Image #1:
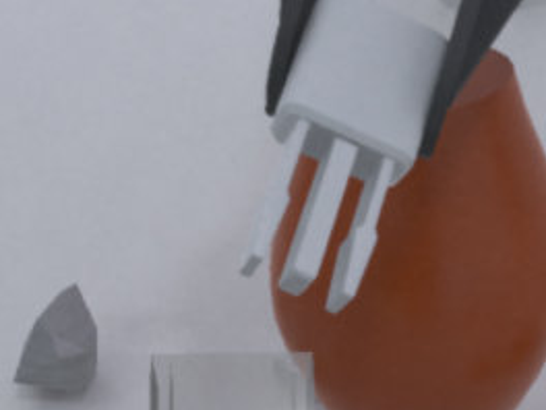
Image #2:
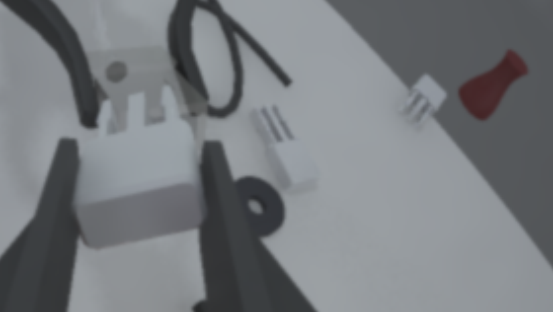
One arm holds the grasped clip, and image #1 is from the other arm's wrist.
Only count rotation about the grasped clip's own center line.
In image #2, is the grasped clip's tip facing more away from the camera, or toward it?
Away
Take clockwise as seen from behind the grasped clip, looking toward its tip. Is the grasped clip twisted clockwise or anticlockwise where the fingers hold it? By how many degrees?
Anticlockwise, 15°
